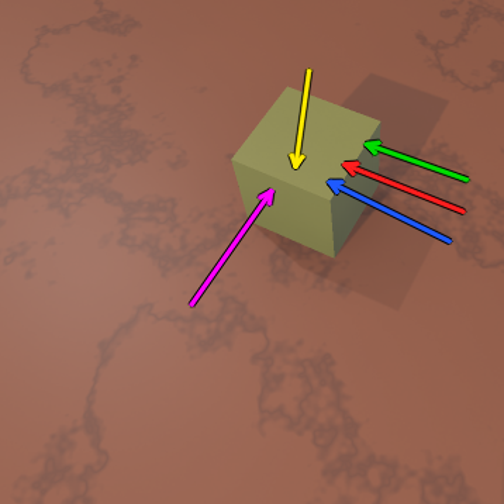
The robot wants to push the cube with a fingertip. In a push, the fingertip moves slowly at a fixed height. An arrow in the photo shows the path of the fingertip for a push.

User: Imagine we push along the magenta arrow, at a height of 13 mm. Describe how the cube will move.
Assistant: It slides, and turns clockwise by about 30° (seen from above).
